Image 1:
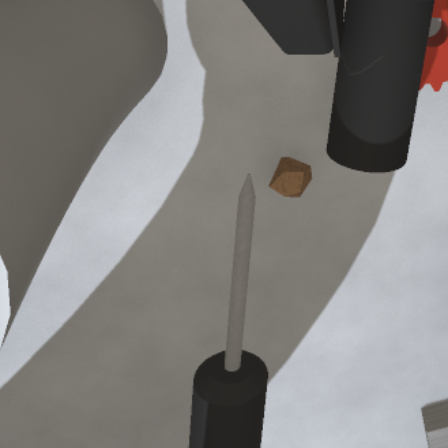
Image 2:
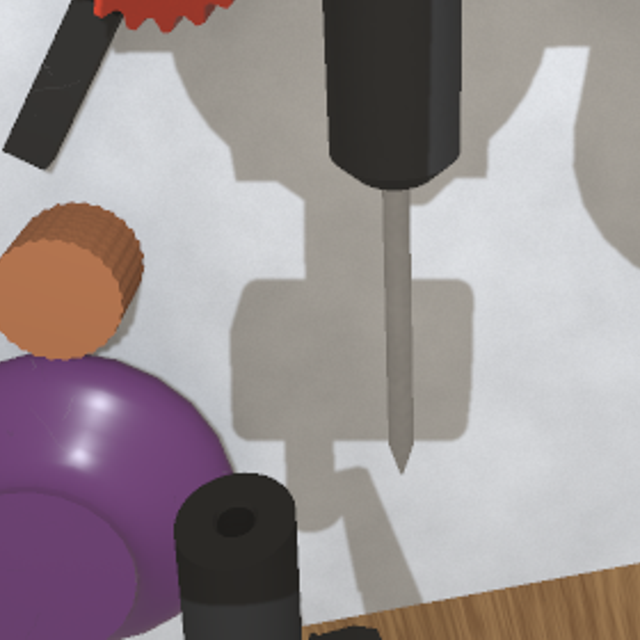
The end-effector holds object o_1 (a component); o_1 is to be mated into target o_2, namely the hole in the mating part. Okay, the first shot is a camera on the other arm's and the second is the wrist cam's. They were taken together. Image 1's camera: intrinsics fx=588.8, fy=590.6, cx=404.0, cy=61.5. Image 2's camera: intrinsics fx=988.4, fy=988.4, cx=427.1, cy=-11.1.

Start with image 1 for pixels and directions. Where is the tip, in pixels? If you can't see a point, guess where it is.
(249, 174)

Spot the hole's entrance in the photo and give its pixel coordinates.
(366, 153)

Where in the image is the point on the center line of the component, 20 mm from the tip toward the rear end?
(238, 299)

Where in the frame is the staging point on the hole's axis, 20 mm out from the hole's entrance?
(347, 277)

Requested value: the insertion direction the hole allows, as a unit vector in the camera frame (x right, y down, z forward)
[0.16, -0.95, -0.26]

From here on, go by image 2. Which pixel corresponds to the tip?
(401, 472)

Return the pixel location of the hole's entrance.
(235, 518)

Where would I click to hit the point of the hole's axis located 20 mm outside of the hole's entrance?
(222, 337)

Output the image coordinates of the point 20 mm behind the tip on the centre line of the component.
(398, 288)

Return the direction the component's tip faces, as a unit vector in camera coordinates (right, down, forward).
[0.01, 0.95, 0.31]

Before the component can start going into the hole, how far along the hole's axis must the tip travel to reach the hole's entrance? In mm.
5 mm

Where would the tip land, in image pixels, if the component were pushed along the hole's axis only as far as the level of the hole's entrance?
(402, 512)

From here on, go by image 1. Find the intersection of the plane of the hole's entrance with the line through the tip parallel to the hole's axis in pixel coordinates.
(252, 143)

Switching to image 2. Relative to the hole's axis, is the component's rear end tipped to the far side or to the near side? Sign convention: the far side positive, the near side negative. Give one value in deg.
-1

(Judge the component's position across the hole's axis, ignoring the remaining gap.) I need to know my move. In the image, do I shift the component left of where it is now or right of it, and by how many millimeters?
Left of it, 16 mm

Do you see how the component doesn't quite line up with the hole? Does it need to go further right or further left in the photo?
It needs to go further left.
